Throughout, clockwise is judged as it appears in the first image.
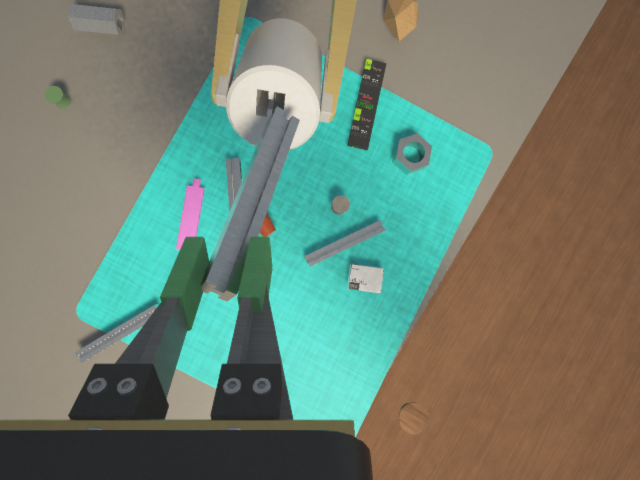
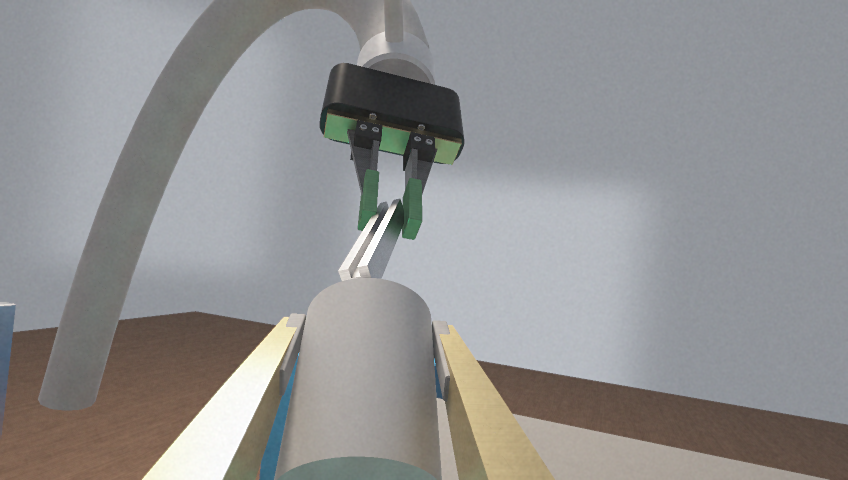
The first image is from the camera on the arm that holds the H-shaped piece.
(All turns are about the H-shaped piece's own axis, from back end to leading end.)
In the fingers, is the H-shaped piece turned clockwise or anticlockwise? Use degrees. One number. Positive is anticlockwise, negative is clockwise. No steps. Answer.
-29
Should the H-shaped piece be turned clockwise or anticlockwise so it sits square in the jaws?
Anticlockwise
